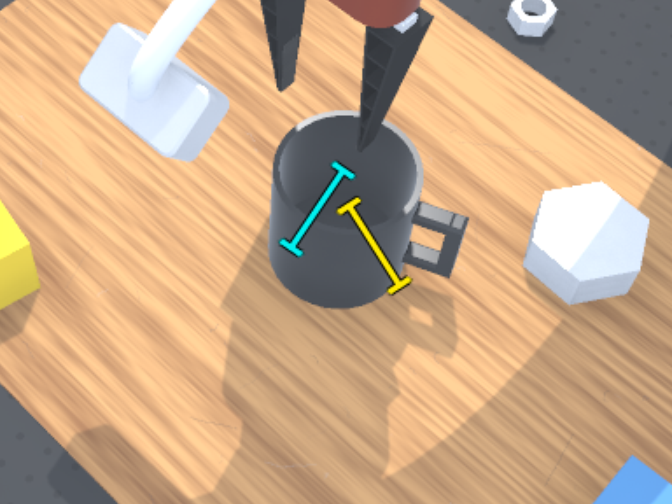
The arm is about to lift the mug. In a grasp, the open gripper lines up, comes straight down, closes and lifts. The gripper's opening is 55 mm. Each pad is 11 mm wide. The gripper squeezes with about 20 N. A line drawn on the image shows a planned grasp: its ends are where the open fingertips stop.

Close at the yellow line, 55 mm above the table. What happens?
It's held firmly, and lifts cleanly.
